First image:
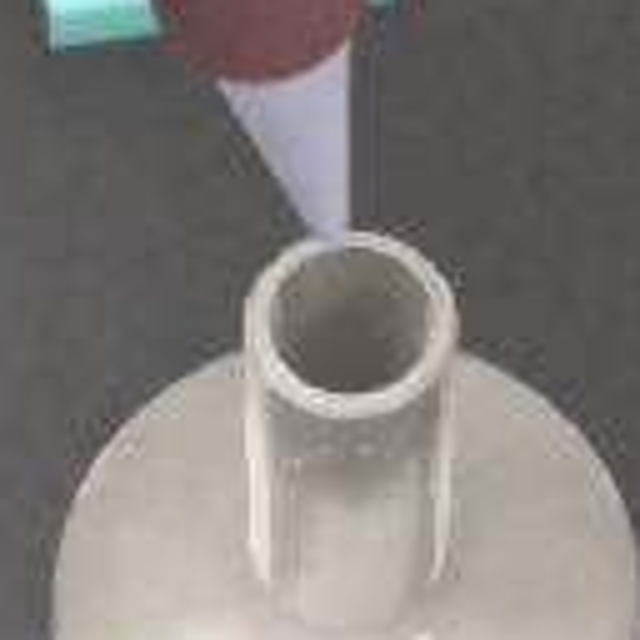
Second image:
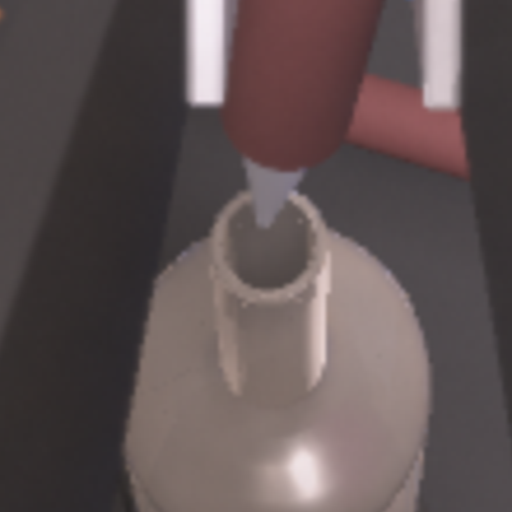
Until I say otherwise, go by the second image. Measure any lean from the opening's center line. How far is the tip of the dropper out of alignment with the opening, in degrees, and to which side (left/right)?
5 degrees, left
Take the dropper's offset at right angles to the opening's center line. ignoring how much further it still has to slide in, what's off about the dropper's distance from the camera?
it's too close
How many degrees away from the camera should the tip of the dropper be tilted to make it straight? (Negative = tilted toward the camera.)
-7°
